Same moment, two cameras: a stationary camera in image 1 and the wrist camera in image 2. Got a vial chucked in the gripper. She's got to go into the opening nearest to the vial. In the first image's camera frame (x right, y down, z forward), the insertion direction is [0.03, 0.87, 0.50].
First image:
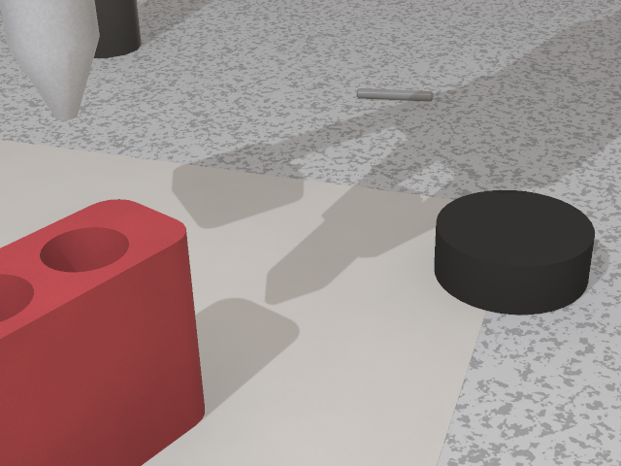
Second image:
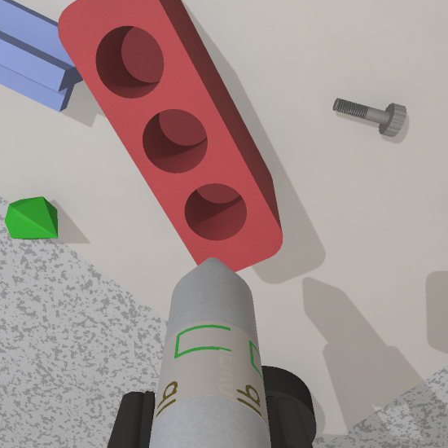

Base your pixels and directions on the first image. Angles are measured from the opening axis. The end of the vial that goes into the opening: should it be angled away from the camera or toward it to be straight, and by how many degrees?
Away from the camera, 3°
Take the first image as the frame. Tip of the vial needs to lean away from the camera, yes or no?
Yes
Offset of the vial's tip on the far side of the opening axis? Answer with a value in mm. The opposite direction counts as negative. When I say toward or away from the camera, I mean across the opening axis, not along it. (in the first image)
1.1
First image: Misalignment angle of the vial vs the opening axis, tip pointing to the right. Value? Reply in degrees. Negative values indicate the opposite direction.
0
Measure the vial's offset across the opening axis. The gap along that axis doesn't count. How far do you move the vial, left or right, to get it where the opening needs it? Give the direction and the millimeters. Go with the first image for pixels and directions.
1.0 mm left
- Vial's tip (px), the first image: (66, 116)
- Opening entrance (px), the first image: (84, 248)
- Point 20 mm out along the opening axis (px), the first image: (73, 182)
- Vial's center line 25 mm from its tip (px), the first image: (50, 17)
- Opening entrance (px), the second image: (215, 212)
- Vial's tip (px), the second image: (212, 265)
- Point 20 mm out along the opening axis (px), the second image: (212, 236)
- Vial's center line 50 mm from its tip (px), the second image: (210, 386)
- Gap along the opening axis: 37.6 mm
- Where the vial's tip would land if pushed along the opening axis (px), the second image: (218, 215)
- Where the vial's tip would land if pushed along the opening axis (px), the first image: (88, 246)
